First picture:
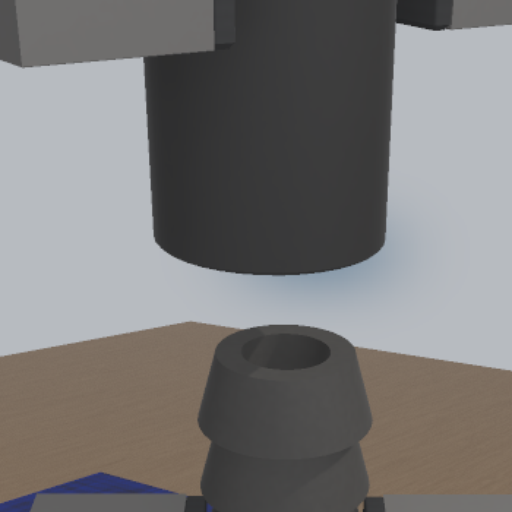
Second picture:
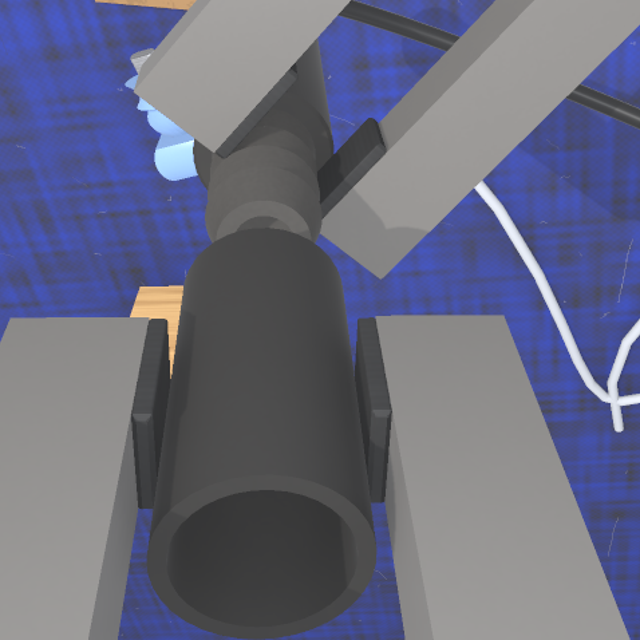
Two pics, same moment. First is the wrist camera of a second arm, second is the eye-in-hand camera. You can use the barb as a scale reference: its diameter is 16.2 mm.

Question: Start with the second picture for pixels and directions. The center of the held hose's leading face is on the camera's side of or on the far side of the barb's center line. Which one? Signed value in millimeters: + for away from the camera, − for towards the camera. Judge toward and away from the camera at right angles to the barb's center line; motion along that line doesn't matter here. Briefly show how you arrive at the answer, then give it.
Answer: The second picture: leading end at [263, 296], barb at [263, 242]
The first picture: leading end at [270, 237], barb at [286, 351]
Let g be the gap along the axis, d the offset away from the second picture's camera, and s the offset to the right in the second picture
s ≈ 0.0 mm
In the second picture it looks 6.7 mm out along the axis: 0.49 g + 0.87 d = 6.7
In the first picture it looks 9.8 mm out along the axis: 0.92 g + 0.31 d - 0.26 s = 9.8
Solving: g = 9.9 mm, d = 2.1 mm
So: 2.1
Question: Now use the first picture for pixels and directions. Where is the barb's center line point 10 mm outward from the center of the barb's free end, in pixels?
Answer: [286, 243]
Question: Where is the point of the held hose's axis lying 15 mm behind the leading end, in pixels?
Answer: [270, 56]
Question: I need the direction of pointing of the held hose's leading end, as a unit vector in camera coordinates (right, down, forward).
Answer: [-0.05, 0.88, 0.47]
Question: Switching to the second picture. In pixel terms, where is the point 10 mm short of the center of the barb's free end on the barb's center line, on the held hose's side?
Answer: [263, 282]
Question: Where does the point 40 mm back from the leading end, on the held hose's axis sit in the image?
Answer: [263, 536]
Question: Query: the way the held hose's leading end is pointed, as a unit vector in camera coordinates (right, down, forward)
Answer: [-0.09, -0.48, 0.87]
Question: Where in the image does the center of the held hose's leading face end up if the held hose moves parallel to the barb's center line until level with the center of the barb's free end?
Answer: [263, 256]
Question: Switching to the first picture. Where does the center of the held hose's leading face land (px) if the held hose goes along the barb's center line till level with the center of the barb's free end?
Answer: [271, 343]
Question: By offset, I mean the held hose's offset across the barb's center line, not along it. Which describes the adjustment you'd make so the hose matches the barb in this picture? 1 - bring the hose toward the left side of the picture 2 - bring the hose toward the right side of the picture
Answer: 2
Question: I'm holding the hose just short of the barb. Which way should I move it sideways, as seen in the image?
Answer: Right.
